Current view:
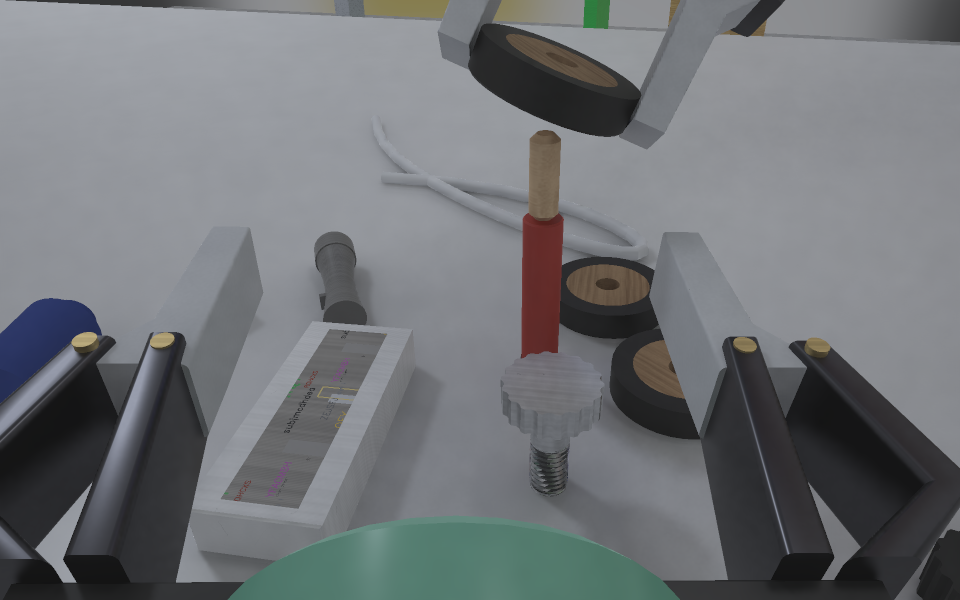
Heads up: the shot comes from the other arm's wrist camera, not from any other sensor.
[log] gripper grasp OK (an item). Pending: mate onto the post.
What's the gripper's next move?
Tilt the item's back end 22° to the left, pivoting on its leading end. Then push it straight on.
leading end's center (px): [546, 97]
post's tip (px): [545, 132]
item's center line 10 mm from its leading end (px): [560, 65]
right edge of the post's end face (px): [554, 133]
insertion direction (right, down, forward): [0.02, 0.85, 0.52]
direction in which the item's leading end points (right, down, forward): [-0.35, 0.79, 0.50]
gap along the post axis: 10.5 mm
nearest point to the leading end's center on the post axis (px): [546, 97]
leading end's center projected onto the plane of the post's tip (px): [545, 132]
